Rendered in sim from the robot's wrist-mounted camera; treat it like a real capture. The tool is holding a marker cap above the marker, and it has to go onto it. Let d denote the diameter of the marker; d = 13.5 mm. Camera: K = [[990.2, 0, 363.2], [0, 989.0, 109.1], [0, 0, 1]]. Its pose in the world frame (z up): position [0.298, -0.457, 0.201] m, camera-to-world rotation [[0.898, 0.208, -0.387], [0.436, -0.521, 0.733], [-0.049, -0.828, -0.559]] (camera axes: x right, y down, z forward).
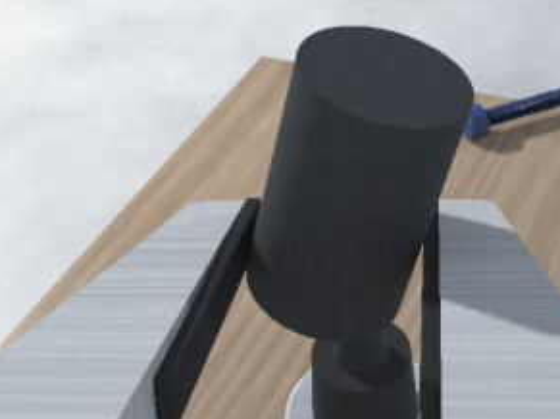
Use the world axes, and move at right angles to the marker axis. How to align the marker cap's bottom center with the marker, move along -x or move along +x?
+x
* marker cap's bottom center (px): (324, 283)
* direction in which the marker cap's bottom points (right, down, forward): [-0.23, 0.81, 0.54]
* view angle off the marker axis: 45°
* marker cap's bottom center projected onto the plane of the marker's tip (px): (328, 326)
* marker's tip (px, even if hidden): (358, 310)

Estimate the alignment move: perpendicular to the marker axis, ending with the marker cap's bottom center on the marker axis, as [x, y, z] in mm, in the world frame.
[2.0, 3.6, 0.0]

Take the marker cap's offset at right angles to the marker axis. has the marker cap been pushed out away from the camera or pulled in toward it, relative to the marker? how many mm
pulled in toward the camera, 2.1 mm

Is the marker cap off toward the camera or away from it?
toward

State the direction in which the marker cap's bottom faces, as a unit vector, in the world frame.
[-0.25, -0.13, -0.96]
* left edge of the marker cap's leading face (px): (245, 274)

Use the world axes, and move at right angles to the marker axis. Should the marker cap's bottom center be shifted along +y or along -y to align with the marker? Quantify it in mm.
+y, 3.6 mm
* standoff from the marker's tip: 6.9 mm
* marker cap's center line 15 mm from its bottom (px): (354, 179)

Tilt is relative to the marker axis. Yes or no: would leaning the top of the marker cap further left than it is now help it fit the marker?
yes

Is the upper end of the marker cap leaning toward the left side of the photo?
No
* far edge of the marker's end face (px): (356, 298)
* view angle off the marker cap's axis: 47°

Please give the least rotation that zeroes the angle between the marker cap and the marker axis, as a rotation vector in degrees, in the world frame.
[8, -14, 0]
